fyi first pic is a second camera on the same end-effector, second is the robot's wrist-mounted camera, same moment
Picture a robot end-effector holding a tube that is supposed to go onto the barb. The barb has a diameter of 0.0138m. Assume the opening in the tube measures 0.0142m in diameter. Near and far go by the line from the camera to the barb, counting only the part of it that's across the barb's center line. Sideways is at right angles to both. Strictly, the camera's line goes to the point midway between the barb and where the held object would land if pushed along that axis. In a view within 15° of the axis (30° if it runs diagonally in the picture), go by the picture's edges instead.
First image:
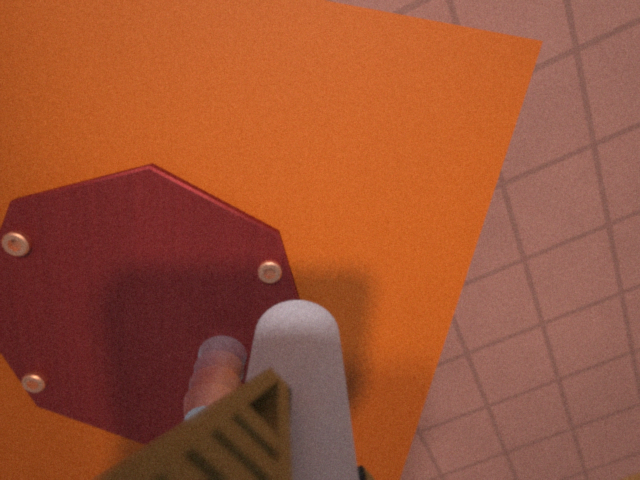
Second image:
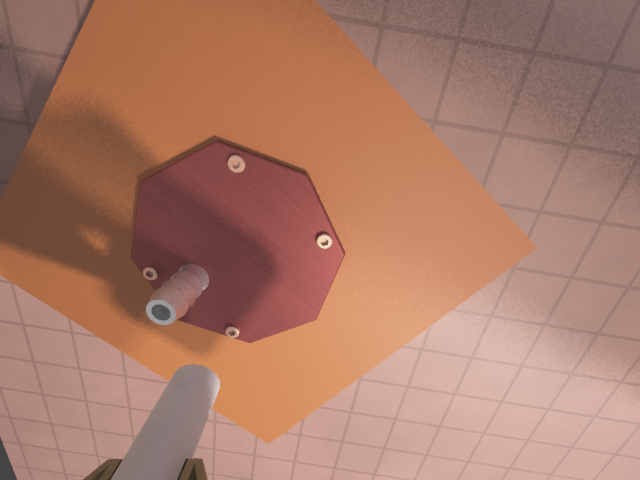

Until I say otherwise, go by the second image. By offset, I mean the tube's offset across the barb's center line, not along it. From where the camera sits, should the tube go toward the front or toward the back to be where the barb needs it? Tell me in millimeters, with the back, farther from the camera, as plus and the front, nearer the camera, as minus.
-20.8 mm

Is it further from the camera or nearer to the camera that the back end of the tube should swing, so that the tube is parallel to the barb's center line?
Further

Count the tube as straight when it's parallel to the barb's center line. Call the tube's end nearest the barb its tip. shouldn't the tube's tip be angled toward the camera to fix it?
yes

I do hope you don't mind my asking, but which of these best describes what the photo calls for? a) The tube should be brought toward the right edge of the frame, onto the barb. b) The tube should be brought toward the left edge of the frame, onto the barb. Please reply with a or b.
b

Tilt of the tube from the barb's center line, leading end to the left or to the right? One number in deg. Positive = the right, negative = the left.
-2

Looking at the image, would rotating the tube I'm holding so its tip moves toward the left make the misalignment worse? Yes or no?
Yes
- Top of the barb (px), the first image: [207, 423]
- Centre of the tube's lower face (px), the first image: [297, 336]
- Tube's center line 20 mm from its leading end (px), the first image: [295, 402]
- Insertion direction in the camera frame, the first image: [-0.06, -0.40, 0.92]
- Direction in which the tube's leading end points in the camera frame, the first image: [-0.03, -0.37, 0.93]
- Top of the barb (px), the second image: [161, 312]
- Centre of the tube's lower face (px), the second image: [197, 381]
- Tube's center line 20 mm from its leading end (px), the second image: [172, 431]
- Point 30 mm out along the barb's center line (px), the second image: [95, 383]
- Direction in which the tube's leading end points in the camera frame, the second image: [0.01, -0.37, 0.93]
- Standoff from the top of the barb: 0.5 mm
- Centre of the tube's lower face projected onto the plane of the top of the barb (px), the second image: [197, 380]
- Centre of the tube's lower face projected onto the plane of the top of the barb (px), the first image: [297, 334]

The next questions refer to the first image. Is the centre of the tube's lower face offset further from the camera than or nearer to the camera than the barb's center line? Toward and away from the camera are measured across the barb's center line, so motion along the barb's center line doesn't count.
Nearer

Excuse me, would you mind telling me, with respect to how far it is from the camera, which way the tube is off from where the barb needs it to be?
Too near the camera
